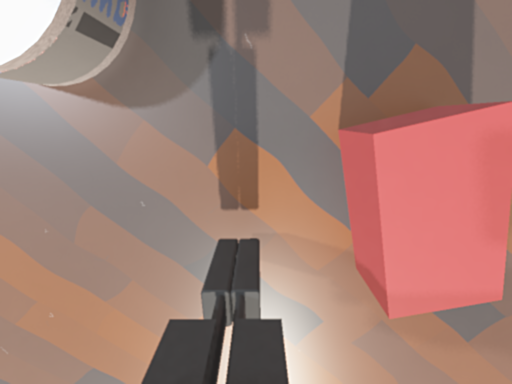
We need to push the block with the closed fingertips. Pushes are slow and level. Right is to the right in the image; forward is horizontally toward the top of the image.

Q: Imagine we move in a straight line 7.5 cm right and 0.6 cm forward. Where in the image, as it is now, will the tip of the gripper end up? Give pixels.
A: (396, 241)

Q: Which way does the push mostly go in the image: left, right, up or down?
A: right

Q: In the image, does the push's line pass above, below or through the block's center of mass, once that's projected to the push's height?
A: Below it

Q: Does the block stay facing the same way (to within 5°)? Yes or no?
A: No

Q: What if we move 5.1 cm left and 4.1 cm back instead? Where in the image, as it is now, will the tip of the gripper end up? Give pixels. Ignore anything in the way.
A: (146, 318)
